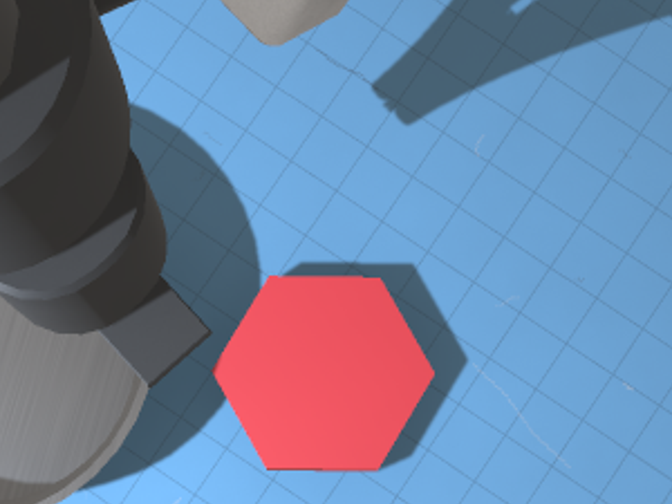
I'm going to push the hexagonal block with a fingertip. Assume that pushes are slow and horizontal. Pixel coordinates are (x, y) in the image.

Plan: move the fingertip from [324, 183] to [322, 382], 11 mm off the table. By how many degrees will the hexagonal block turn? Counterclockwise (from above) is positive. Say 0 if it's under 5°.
0
